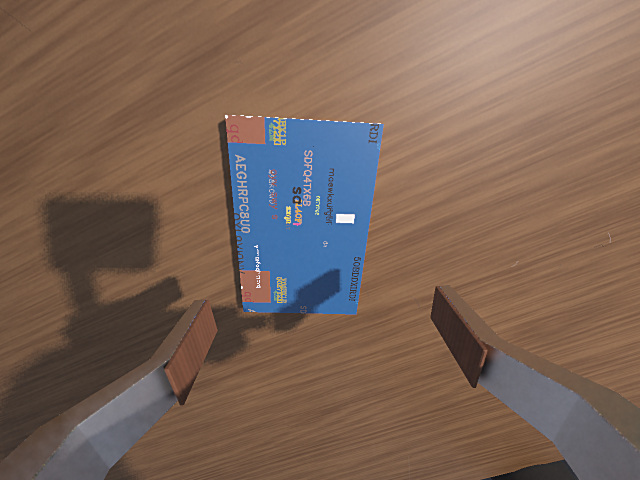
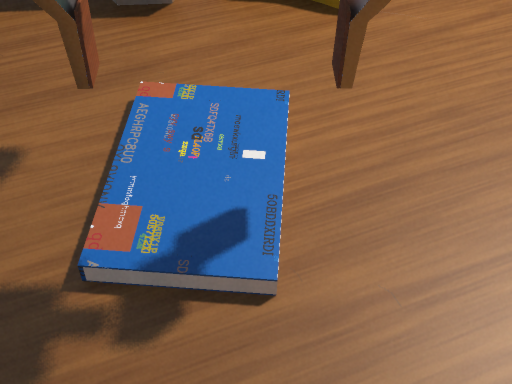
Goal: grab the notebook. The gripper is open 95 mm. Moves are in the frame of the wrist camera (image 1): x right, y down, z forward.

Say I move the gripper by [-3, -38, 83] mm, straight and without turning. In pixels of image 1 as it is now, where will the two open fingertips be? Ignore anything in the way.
[255, 232] and [381, 224]

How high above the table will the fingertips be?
-21 mm

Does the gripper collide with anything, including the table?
Yes
